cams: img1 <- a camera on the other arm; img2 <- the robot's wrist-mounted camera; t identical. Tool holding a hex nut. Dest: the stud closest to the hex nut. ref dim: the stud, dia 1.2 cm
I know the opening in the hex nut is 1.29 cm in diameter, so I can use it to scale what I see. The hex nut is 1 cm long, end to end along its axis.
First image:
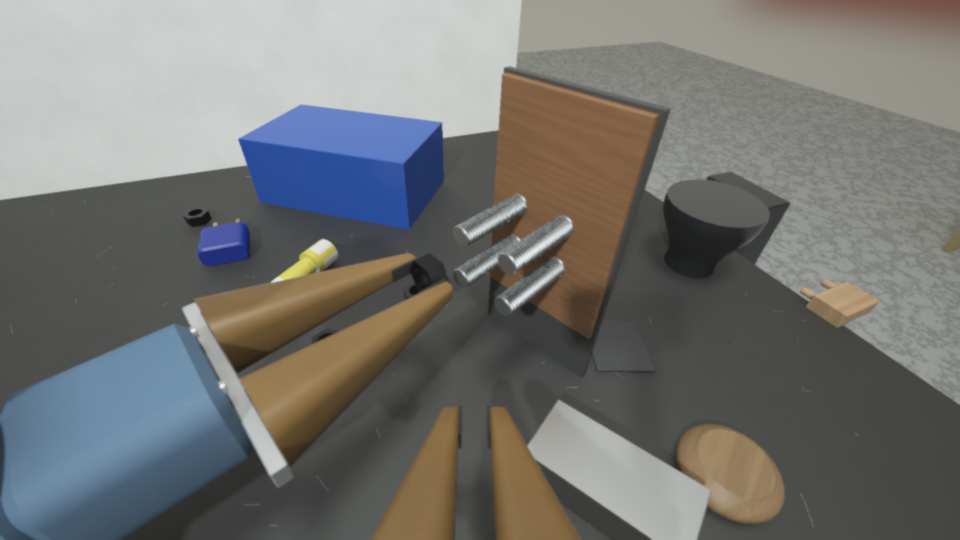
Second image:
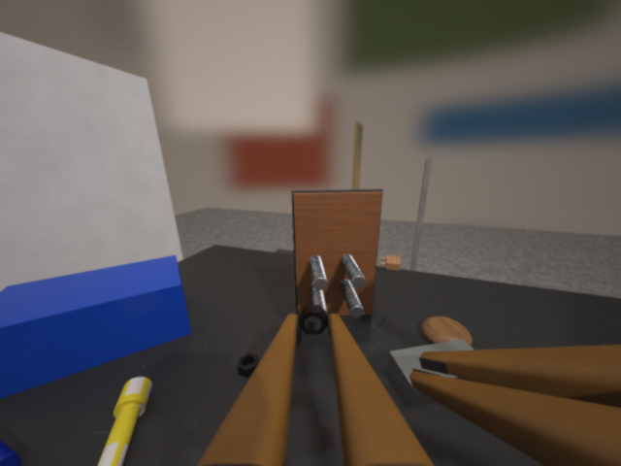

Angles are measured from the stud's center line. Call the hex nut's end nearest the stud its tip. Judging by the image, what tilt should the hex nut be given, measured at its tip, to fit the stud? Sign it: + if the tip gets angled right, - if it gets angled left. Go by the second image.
-3°

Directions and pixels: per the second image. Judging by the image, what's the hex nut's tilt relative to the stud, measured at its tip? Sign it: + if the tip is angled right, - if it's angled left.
3°

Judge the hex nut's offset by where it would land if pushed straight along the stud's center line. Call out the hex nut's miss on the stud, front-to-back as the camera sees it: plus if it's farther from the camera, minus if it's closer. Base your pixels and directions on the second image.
-7.9 mm

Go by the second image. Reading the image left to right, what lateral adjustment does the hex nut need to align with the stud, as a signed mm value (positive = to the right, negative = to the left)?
+5.7 mm
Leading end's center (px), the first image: [436, 271]
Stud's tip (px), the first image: [460, 278]
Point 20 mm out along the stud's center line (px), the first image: [432, 295]
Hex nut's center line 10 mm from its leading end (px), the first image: [421, 279]
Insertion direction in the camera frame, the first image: [0.70, -0.45, 0.55]
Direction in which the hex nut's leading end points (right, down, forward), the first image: [0.74, -0.42, 0.52]
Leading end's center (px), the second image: [313, 315]
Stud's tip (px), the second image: [320, 314]
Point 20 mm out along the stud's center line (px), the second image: [322, 330]
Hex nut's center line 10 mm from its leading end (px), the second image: [313, 323]
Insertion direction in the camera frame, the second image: [-0.06, -0.32, 0.95]
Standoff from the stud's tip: 10.9 mm
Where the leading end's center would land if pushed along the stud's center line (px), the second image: [312, 306]
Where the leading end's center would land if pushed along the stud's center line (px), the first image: [451, 262]
